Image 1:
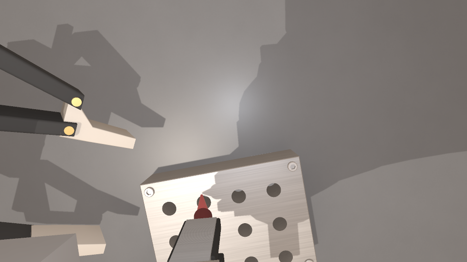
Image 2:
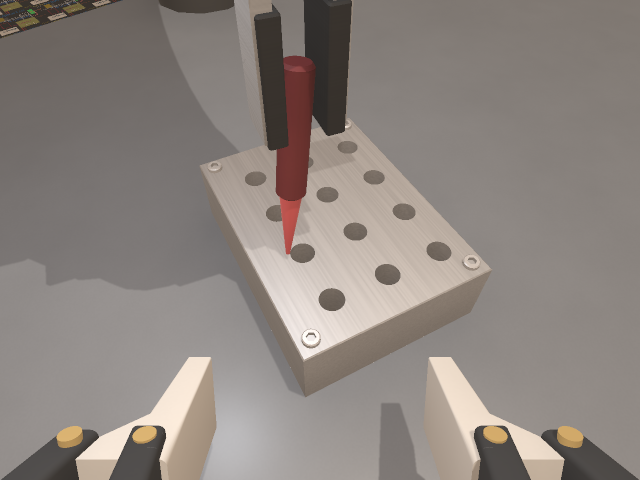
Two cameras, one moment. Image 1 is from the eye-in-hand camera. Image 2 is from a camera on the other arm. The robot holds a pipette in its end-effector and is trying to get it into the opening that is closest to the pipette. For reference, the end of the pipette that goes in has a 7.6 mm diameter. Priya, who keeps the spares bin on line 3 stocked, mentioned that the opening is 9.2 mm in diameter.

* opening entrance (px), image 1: (203, 202)
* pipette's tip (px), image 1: (201, 195)
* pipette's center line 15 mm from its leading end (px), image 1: (202, 206)
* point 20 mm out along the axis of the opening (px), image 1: (200, 213)
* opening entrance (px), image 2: (302, 253)
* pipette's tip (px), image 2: (287, 253)
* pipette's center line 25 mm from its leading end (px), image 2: (290, 196)
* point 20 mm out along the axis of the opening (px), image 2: (301, 216)
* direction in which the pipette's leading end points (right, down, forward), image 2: [-0.08, 0.75, 0.65]
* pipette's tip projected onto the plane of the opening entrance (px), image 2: (288, 258)
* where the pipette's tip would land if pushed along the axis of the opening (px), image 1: (202, 193)
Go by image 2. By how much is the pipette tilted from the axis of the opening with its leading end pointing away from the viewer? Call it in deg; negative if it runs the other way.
-9
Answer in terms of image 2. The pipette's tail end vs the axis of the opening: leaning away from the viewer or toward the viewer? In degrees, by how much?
9 deg away
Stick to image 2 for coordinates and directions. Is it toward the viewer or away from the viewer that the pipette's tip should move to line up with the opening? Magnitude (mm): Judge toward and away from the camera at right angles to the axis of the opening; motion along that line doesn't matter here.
2.2 mm away
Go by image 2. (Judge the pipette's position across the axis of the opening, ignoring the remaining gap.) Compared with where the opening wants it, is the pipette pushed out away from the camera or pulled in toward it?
Pulled in
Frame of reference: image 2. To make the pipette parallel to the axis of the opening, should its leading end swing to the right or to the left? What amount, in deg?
5 deg right
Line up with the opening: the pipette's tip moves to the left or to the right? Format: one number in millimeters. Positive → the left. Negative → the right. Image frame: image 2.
-5.4
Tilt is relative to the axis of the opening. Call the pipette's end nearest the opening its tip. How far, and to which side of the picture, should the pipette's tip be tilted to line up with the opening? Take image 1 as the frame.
10° to the right
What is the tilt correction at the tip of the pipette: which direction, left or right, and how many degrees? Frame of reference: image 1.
Right, 10°
